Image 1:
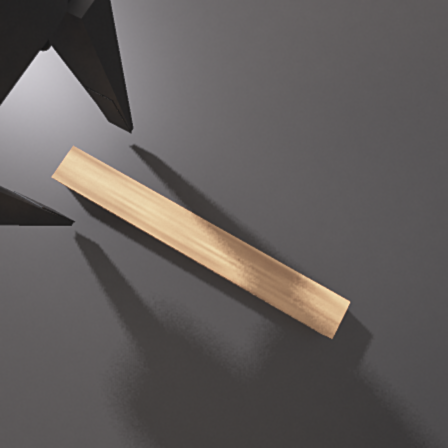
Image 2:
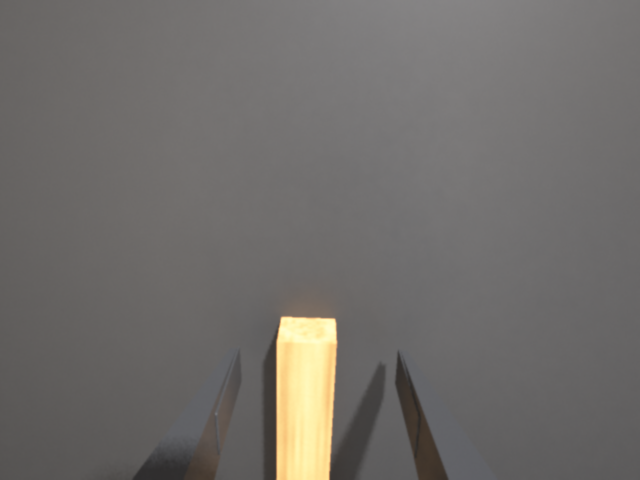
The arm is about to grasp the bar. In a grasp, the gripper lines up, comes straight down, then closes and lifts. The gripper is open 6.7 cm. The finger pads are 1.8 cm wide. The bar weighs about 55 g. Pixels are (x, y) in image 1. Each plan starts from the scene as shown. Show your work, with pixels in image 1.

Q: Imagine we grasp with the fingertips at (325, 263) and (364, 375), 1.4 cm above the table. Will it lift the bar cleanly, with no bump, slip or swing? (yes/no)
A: Way in: clear.
The fingers overlap it by 0.6 cm from their tips.
They meet a corner or a slope.
That's too steep for friction to hold.
Answer: no

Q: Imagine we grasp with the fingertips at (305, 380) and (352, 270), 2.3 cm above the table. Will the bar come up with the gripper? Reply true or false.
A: Way in: clear.
Between the pads: nothing. They close 0.3 cm short of it.
Answer: false

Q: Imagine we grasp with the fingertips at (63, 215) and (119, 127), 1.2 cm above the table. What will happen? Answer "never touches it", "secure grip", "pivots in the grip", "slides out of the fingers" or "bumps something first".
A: Way in: clear.
The fingers overlap it by 0.8 cm from their tips.
Width at the pads: 2.4 cm
Once gripped, the pads press on it head-on.
Weight: about 55 g
Center of mass: (197, 239), 8.2 cm horizontally from the middle of where it's gripped
The pads can hold that.
Answer: secure grip

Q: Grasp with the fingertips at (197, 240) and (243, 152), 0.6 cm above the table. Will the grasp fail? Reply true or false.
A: Way in: a finger hits the bar at (208, 243).
Answer: true

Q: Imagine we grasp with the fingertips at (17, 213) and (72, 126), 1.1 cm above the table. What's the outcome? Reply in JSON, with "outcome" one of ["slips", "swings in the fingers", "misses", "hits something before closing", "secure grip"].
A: Way in: clear.
Between the pads: nothing. They close 0.3 cm to the side of it.
Answer: {"outcome": "misses"}

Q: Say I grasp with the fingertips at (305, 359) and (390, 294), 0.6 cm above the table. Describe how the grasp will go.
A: Way in: clear.
The fingers overlap it by 1.3 cm from their tips.
They only catch its edge, so the first finger pushes it aside.
Answer: A finger catches its edge, and pushes it aside.
